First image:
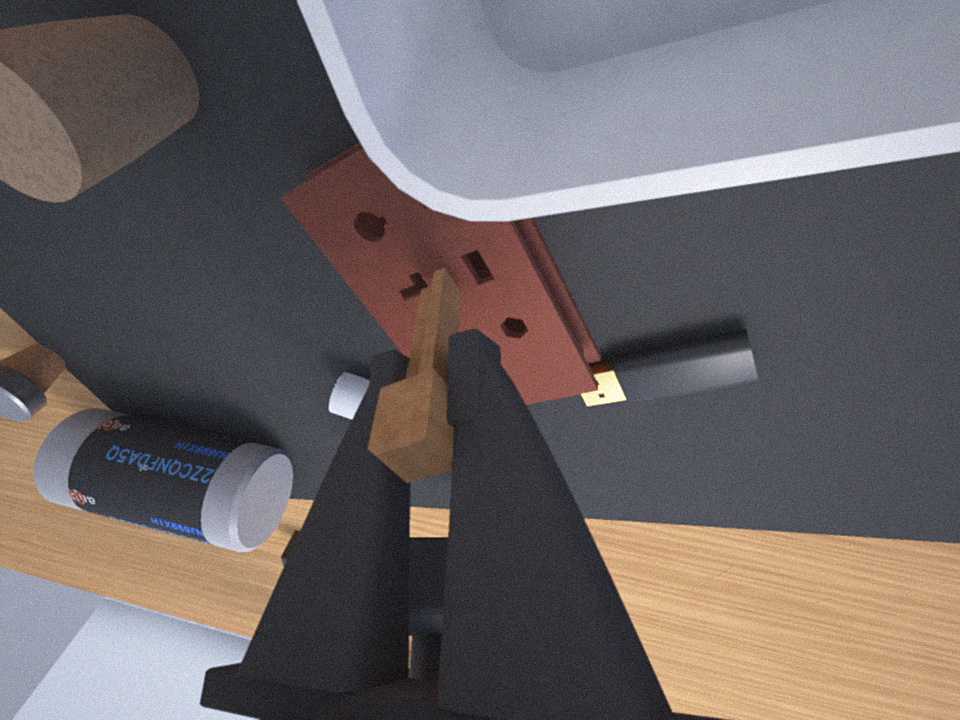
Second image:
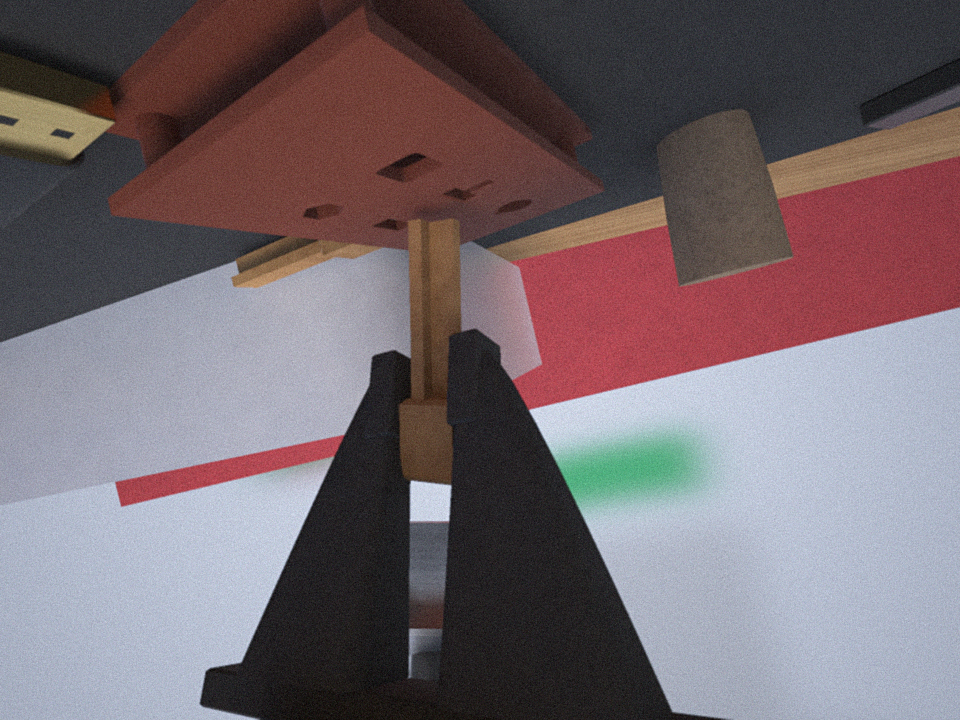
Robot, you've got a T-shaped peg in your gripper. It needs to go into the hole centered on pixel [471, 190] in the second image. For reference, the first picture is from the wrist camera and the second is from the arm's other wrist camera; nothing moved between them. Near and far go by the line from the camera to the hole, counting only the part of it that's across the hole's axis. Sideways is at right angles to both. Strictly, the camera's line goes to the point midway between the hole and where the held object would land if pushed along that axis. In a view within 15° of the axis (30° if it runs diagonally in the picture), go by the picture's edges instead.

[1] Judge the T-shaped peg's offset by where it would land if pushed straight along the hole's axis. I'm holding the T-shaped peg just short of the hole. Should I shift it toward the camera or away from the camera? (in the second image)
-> I should shift it toward the camera.
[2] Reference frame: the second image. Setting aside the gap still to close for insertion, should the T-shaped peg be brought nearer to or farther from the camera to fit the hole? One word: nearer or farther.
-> nearer
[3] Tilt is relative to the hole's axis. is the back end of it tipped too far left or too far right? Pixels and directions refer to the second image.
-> left
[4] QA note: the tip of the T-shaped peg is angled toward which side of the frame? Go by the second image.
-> Right
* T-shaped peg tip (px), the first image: (438, 287)
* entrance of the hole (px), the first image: (414, 291)
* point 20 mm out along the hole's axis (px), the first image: (384, 344)
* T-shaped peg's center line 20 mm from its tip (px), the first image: (430, 346)
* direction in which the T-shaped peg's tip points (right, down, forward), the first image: [0.02, -0.70, 0.71]
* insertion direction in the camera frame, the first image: [0.23, -0.67, 0.70]
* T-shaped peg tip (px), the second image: (437, 223)
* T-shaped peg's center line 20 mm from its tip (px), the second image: (440, 329)
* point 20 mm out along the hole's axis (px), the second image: (497, 299)
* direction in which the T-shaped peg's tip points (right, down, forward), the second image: [-0.02, -1.00, 0.00]
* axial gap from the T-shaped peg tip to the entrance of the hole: 3.0 mm
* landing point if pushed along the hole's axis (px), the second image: (434, 207)
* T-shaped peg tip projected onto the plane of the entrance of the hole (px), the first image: (442, 280)
